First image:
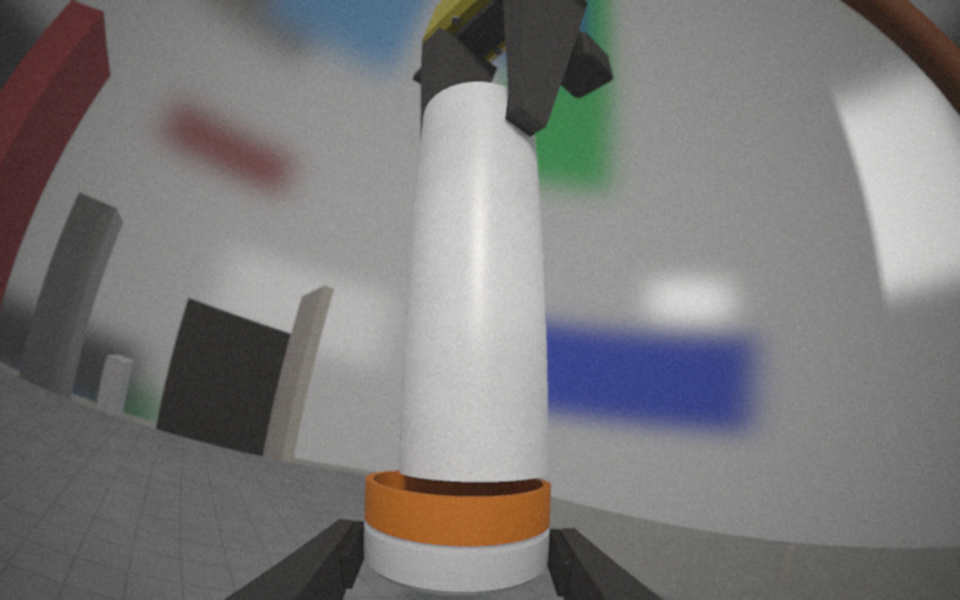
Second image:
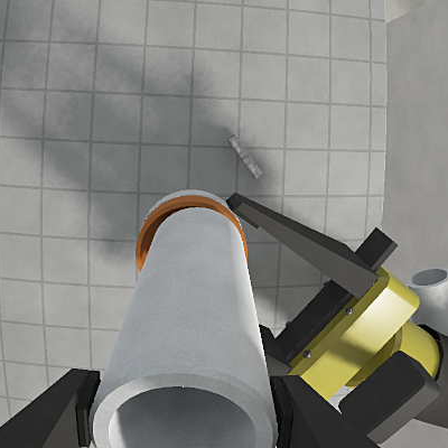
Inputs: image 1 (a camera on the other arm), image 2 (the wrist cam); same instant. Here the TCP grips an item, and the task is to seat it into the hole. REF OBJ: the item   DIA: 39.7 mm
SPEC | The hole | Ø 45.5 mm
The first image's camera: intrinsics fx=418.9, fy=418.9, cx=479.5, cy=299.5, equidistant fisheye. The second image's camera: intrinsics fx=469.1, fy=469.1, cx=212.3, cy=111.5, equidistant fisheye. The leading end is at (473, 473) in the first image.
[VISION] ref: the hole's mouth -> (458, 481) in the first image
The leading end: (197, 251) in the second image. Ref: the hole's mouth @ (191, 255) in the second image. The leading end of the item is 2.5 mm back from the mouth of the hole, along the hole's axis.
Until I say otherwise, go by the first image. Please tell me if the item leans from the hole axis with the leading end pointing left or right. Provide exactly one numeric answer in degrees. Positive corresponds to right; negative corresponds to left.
1

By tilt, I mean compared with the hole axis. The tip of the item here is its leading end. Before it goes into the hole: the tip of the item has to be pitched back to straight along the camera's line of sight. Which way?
Away from the lens

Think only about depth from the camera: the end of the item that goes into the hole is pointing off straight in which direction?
Toward the camera

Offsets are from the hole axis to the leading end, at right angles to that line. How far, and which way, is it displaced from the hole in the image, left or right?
4 mm right

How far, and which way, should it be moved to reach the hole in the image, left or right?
4 mm left
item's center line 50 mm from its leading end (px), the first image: (475, 296)
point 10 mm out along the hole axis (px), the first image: (459, 445)
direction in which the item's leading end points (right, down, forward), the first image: [-0.01, 0.95, -0.31]
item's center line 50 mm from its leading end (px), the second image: (193, 302)
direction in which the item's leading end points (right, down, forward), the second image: [0.00, -0.06, 1.00]
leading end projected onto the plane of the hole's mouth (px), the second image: (197, 249)
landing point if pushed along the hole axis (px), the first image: (473, 482)
